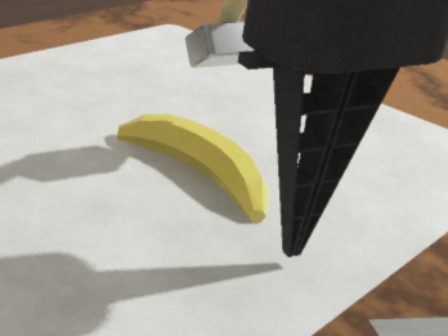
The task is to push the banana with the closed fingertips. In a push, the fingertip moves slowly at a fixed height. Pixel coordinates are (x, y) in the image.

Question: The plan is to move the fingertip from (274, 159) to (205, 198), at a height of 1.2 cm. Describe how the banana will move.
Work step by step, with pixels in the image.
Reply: In the image, it goes mostly left.
The center of mass is at (200, 153).
The push's line passes below the center of mass.
Pushing left, below the center of mass, turns it clockwise.
Answer: It slides, and turns clockwise by about 40° (seen from above).
